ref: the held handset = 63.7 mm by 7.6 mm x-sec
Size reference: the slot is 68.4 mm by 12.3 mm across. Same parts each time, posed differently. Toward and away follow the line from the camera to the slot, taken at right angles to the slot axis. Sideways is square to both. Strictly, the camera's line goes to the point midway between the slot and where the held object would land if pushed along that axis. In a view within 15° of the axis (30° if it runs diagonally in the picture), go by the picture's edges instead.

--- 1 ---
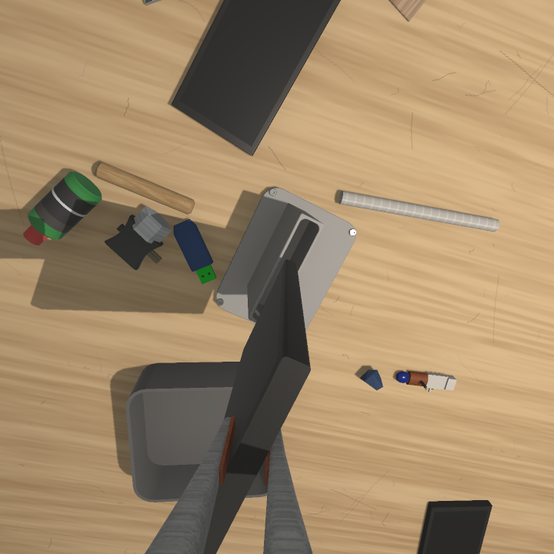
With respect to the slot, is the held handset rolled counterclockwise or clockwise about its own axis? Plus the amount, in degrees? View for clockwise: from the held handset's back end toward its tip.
Counterclockwise, 2°
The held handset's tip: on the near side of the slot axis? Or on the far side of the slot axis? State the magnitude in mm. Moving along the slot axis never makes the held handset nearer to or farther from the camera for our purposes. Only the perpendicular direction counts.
Far side, 18 mm
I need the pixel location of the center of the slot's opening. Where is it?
(285, 273)

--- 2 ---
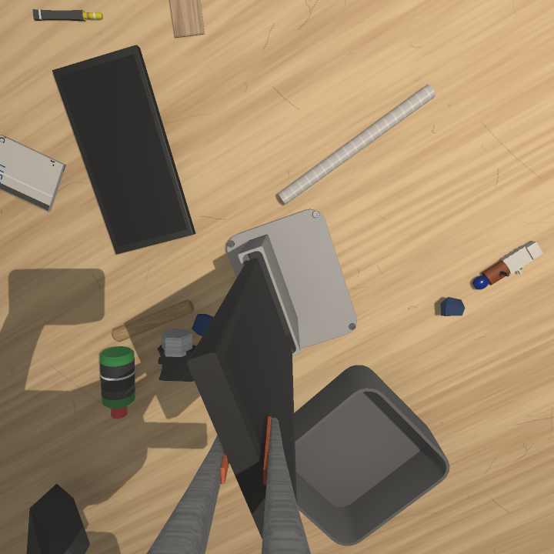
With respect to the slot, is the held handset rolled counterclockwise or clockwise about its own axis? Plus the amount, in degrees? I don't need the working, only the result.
0°
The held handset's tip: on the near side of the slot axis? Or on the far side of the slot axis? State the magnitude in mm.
Far side, 1 mm
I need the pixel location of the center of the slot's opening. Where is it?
(269, 305)

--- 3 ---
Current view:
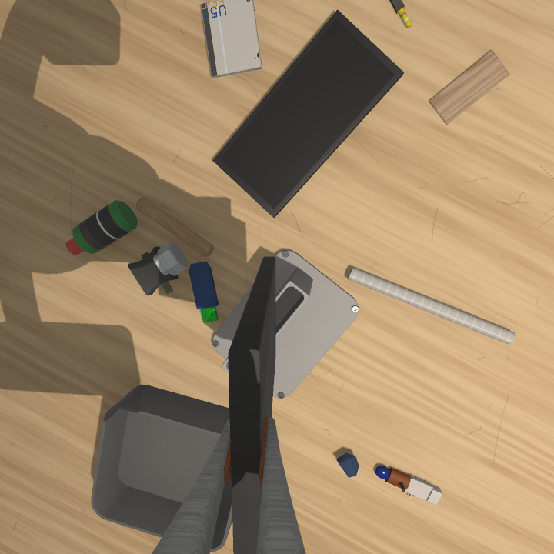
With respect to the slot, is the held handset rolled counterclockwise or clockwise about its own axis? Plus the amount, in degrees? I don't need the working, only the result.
Counterclockwise, 37°
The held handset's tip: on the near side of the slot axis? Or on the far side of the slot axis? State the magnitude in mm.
Near side, 16 mm
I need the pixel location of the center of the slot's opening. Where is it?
(263, 332)

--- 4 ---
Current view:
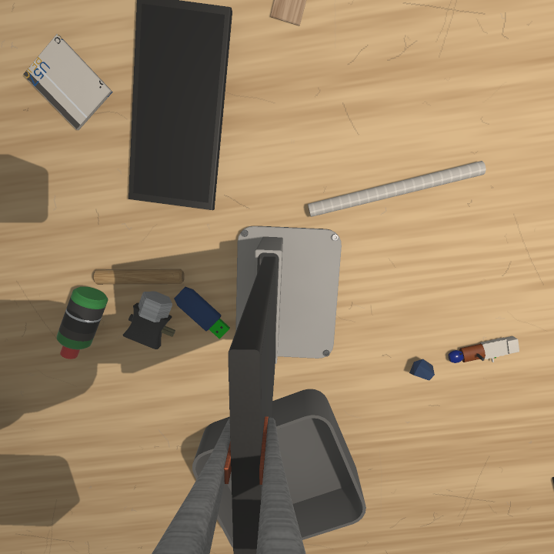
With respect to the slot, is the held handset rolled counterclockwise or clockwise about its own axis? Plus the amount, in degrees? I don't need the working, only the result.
Counterclockwise, 2°
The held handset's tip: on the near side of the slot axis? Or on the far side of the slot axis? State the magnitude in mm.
Near side, 1 mm
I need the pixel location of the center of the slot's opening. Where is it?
(266, 308)

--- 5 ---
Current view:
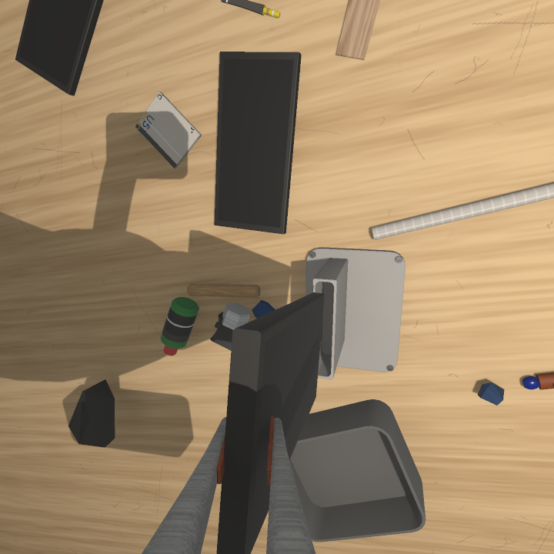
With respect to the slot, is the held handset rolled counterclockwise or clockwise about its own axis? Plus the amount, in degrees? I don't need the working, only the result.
Clockwise, 1°
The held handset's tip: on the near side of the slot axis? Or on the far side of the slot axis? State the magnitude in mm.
Near side, 3 mm
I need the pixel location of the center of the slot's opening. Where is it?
(323, 330)

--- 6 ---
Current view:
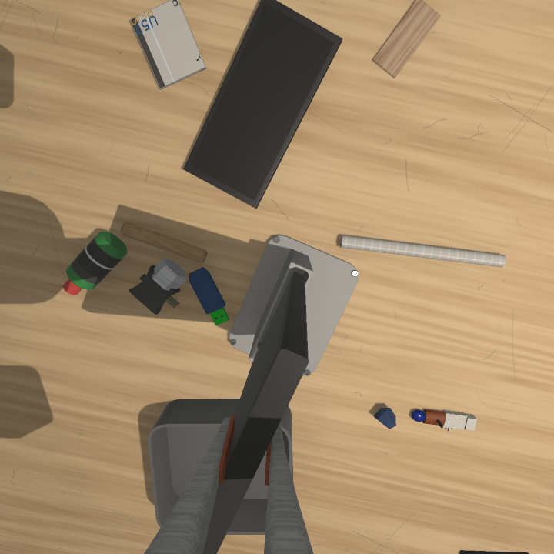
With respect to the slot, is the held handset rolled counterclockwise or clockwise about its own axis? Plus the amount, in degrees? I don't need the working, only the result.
Clockwise, 1°
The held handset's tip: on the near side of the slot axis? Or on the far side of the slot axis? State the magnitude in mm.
Near side, 2 mm
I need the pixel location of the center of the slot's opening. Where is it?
(279, 317)

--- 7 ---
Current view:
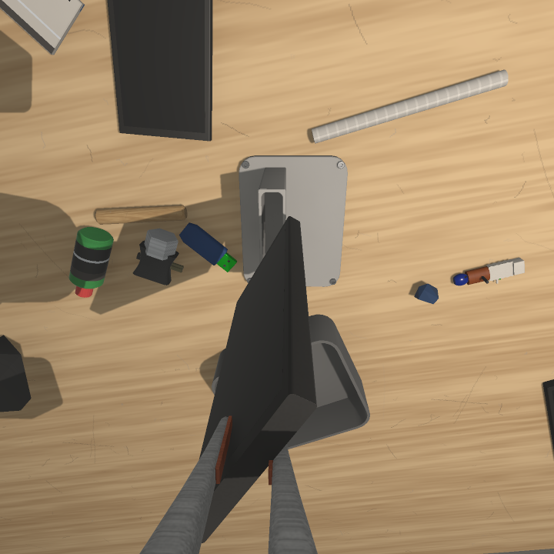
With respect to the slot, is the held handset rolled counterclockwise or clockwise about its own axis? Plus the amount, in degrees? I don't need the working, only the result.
Clockwise, 30°
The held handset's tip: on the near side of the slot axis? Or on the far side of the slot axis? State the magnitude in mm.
Far side, 5 mm
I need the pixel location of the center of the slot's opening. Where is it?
(272, 248)
